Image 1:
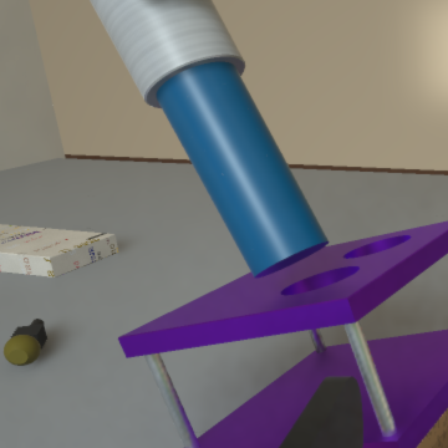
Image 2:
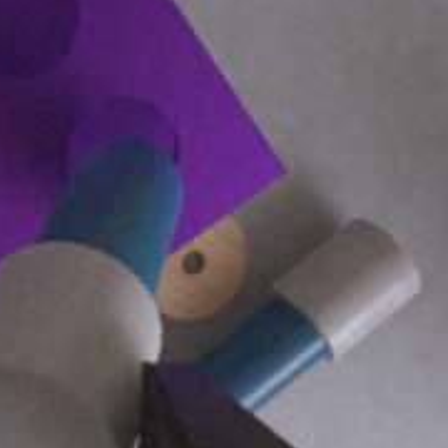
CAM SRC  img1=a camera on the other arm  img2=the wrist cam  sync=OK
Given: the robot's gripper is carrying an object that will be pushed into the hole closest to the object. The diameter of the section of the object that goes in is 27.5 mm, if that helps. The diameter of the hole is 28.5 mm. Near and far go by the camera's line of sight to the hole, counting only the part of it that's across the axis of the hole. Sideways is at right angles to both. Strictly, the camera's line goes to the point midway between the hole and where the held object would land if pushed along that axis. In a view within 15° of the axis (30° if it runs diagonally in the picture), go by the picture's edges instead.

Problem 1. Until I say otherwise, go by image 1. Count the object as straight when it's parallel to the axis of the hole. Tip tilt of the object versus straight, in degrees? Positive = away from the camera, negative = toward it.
-14°
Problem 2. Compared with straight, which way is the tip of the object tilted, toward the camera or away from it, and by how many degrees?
Toward the camera, 14°
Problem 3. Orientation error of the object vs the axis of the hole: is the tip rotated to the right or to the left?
right
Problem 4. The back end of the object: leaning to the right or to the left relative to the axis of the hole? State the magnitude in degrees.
left, 8°
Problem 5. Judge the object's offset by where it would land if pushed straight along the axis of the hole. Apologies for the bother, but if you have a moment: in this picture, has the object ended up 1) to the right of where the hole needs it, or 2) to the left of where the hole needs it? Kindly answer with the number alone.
2
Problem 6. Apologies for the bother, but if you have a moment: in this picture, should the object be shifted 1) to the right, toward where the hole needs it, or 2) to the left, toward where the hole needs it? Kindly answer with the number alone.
1
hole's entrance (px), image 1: (320, 280)
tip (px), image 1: (292, 259)
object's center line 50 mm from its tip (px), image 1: (220, 127)
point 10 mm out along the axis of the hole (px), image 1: (310, 253)
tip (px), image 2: (126, 192)
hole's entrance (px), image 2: (122, 154)
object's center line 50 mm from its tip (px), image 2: (84, 286)
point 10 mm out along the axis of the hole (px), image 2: (126, 165)
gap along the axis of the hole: 10.0 mm
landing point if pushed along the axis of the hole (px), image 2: (122, 181)
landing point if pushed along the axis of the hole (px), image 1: (302, 287)
